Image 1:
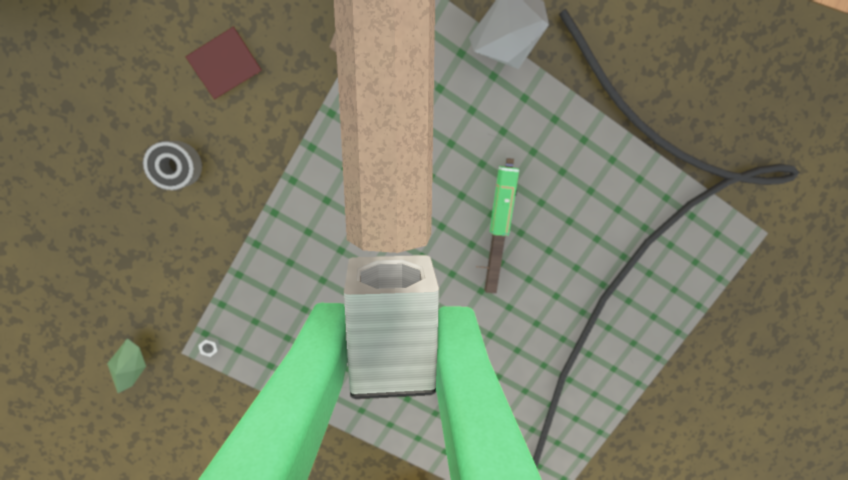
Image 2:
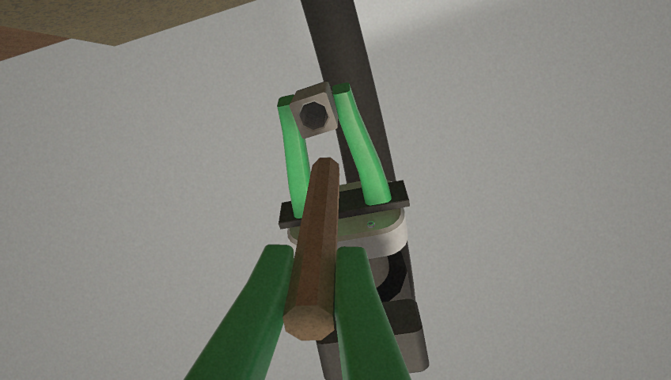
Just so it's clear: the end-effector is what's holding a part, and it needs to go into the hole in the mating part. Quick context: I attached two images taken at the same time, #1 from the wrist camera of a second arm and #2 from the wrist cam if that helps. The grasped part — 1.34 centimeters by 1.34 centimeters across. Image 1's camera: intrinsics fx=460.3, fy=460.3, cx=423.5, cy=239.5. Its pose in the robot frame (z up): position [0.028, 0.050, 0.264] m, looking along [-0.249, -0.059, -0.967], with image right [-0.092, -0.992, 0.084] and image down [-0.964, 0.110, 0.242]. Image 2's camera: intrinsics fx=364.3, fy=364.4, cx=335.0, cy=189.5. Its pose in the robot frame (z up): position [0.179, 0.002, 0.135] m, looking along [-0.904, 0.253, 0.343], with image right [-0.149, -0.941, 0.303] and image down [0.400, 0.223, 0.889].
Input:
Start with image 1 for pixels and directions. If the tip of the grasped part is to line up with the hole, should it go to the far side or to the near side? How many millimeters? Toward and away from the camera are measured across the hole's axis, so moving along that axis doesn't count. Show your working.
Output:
Image 1: leading end at (389, 236), hole at (390, 273)
Image 2: leading end at (326, 169), hole at (313, 116)
Let g be the gap along the axis, d the offset away from image 1's camera, and s the offset to the right in image 1
s ≈ 0.0 mm
In image 1 it looks 6.1 mm out along the axis: 0.91 g + 0.42 d = 6.1
In image 2 it looks 23.8 mm out along the axis: 0.31 g - 0.8 d - 0.52 s = 23.8
Solving: g = 17.3 mm, d = -23.0 mm
Answer: 23.0 mm to the far side

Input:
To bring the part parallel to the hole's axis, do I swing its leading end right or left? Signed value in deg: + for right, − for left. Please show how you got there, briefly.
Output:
Leading end at (389, 236)
30 mm back along its center line: (386, 45)
If it were straight, that would be at (386, 45)
The difference has a component of 0.0 px right
At about 6.83 px/mm, that's 0.0 / 6.83 = 0.0 mm
Its rear end leans asin(0.0 / 30) = 0° that way
Answer: 0
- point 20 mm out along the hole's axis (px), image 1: (389, 188)
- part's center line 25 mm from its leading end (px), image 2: (323, 194)
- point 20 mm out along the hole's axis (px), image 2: (310, 129)
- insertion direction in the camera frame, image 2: [0.03, -0.48, 0.88]
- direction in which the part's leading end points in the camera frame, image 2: [0.03, -0.48, 0.88]
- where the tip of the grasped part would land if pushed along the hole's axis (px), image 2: (327, 155)
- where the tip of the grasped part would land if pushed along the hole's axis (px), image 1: (391, 326)
